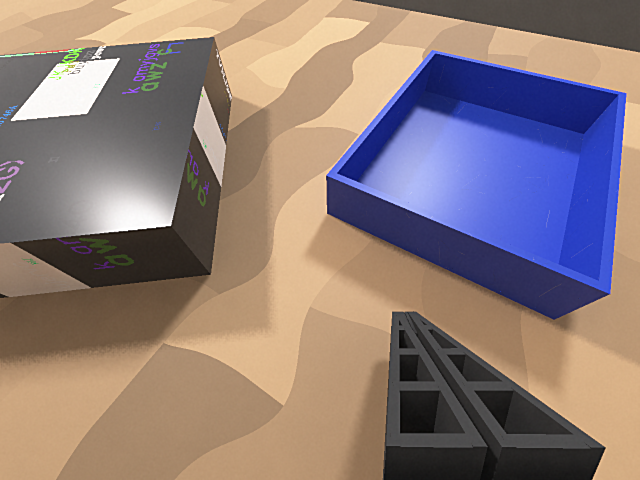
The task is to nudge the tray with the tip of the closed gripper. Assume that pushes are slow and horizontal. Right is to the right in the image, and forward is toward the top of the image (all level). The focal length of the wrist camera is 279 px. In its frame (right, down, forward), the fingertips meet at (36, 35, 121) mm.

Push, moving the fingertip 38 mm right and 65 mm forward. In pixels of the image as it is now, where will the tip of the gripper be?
(454, 204)

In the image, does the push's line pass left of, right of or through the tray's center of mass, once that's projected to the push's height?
Through it

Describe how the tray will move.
It slides along with almost no turn.

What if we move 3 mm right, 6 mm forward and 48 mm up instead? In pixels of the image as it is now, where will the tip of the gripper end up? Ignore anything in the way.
(445, 251)

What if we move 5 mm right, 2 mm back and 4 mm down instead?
(413, 329)
